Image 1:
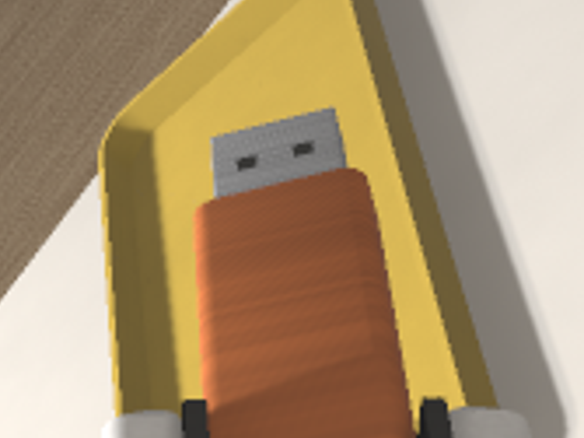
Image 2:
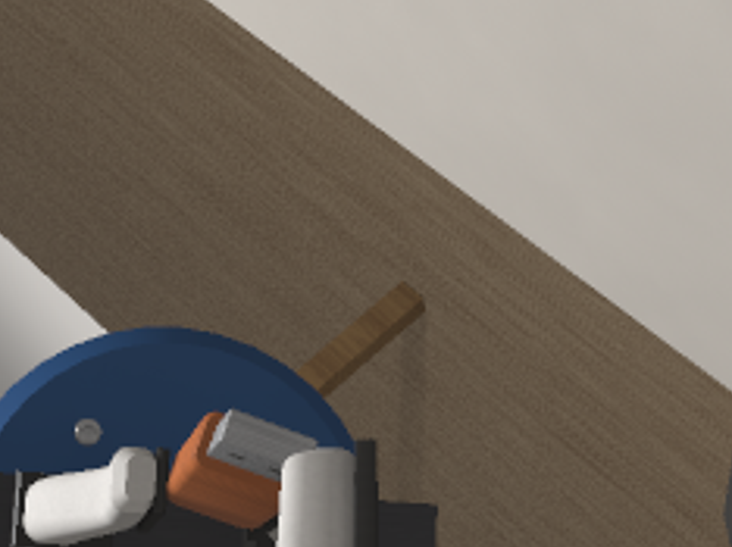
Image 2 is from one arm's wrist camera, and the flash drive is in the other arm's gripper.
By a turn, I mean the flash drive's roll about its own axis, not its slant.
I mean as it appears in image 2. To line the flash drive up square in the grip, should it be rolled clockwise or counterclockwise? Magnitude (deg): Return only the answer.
16° counterclockwise

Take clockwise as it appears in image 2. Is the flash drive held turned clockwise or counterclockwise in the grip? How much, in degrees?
16° clockwise
